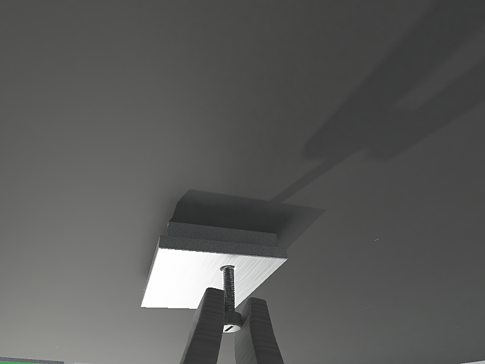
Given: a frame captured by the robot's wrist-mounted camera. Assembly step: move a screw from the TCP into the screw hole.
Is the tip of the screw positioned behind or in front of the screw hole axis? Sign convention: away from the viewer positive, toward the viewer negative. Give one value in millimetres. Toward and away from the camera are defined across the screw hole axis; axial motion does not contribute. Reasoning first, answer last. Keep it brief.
Tip at (228, 269), screw hole at (228, 268)
Gap along the axis ≈ 4.5 mm
Pushed straight in, it lands at (227, 261)
Its miss has a component of 7.4 px toward the viewer
Scale that way ≈ 0.77 px/mm
Offset = 7.4 / 0.77 = 9.6 mm
Answer: -9.6
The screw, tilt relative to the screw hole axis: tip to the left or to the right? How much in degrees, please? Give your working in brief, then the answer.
Tip at (228, 269)
20 mm back along its center line: (228, 310)
If it were straight, that would be at (230, 311)
The difference has a component of 1.3 px to the left
At about 2.19 px/mm, that's 1.3 / 2.19 = 0.6 mm
Its tail end leans asin(0.6 / 20) = 2° that way, so its tip points to the right
Answer: 2° right
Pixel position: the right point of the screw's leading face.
(234, 269)
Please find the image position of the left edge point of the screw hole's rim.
(221, 269)
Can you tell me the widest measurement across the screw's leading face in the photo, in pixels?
12
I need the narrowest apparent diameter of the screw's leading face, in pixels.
5
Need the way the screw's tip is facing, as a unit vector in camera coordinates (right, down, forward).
[-0.04, -0.73, 0.68]
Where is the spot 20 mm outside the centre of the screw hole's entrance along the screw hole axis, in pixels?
(229, 307)
